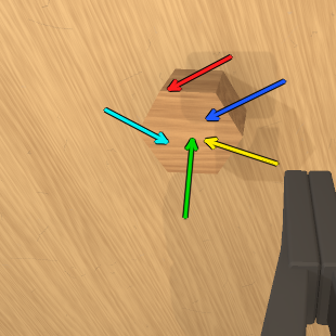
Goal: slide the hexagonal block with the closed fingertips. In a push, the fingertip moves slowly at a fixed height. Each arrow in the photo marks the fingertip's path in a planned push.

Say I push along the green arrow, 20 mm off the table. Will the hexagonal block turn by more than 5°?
No.
